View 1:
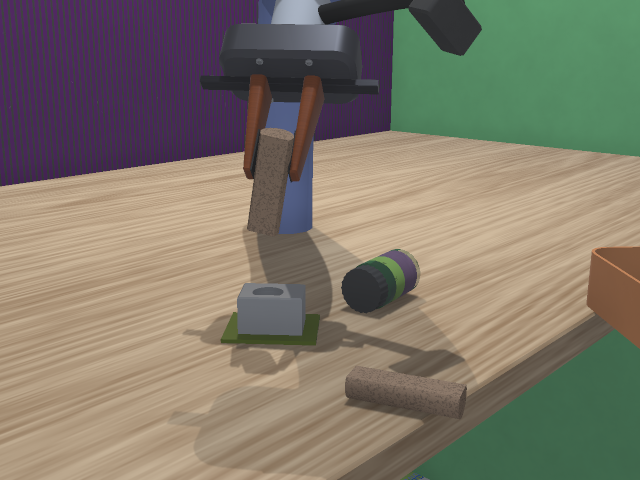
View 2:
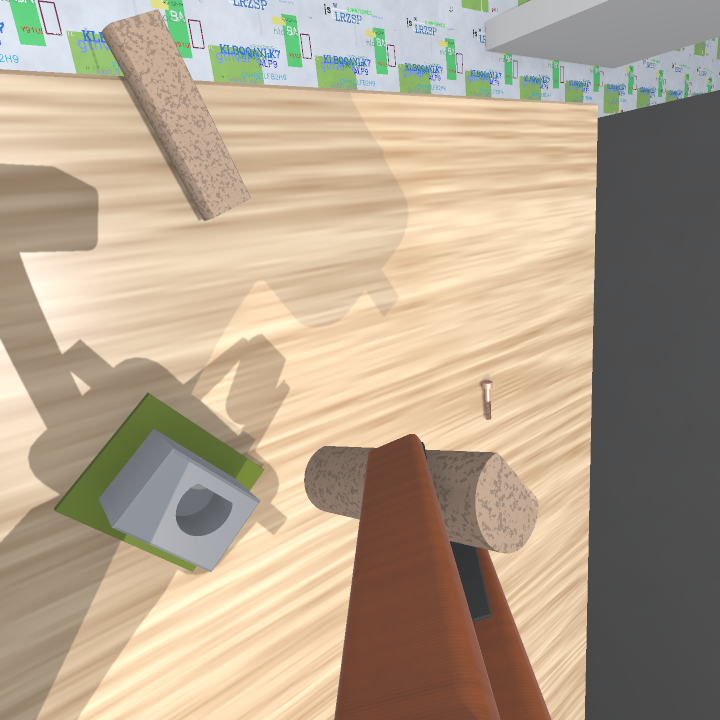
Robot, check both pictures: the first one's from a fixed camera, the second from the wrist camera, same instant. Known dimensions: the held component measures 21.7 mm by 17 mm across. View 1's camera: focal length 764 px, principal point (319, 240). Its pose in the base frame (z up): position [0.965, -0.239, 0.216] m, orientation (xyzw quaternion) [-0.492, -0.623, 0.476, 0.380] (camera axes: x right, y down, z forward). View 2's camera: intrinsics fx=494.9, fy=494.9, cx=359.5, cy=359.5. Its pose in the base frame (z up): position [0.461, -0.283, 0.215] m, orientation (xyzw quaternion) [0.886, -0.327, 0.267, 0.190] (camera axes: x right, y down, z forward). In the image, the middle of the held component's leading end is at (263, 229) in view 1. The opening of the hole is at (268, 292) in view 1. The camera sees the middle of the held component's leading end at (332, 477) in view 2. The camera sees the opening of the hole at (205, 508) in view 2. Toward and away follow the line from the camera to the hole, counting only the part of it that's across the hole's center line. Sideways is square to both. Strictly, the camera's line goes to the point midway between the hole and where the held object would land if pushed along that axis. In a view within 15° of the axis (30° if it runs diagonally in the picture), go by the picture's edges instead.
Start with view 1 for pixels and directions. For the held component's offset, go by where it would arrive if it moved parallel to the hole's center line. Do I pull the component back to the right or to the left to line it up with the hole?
right
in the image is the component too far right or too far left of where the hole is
too far left
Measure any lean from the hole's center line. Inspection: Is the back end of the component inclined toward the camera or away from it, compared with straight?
The back end is inclined 13.9° toward the camera.
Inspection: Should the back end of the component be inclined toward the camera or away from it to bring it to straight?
The back end should be inclined 13.9° away from the camera.
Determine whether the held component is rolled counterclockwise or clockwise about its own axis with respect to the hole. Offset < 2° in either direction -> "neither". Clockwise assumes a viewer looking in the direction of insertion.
clockwise
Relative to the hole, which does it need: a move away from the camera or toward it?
away
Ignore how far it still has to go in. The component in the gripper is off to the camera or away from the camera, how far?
To the camera, 36.6 mm.
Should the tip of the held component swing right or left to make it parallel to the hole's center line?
right
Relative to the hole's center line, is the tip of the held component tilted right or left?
left
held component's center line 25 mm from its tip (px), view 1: (268, 196)
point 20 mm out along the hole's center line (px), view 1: (267, 266)
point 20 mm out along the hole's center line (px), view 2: (224, 529)
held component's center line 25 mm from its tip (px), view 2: (380, 484)
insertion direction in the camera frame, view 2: [-0.60, -0.16, 0.79]
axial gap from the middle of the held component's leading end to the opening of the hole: 57.0 mm
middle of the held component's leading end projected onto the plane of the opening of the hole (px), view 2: (257, 430)
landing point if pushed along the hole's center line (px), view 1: (264, 309)
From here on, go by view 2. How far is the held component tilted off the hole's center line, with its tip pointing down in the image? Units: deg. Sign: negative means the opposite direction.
11.3
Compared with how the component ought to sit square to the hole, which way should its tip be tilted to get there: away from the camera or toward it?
Toward it
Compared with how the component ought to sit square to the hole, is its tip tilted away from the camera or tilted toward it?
Away from the camera
